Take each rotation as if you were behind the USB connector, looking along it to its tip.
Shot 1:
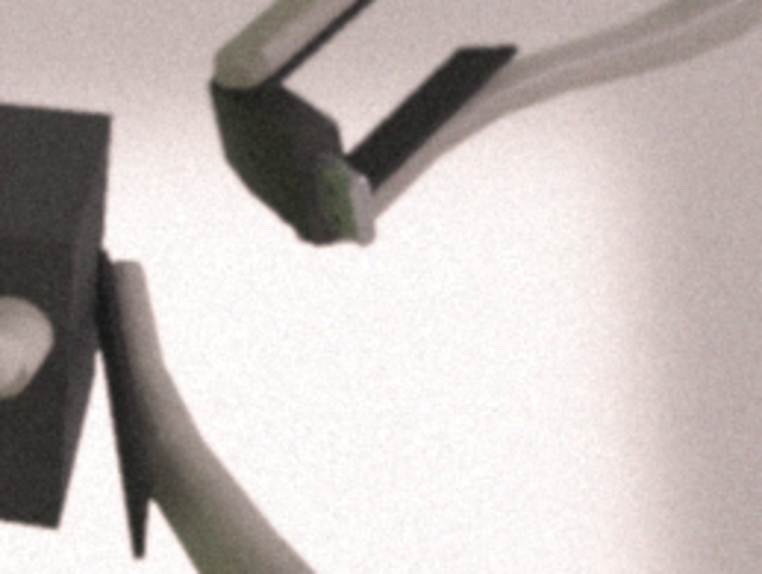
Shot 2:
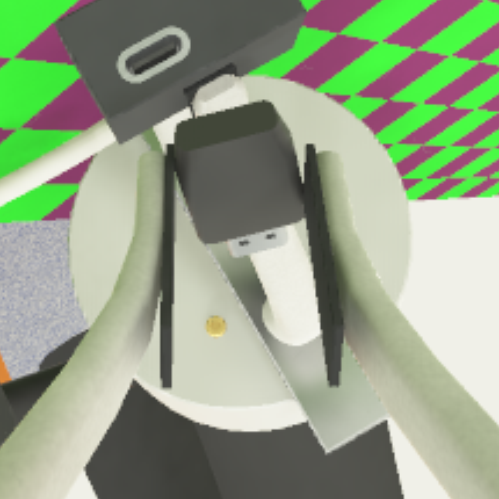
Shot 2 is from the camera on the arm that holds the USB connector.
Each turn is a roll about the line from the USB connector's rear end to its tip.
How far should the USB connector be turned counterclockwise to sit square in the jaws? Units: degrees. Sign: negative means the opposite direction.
-9.6
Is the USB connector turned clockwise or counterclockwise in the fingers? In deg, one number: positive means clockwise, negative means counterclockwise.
-9.6
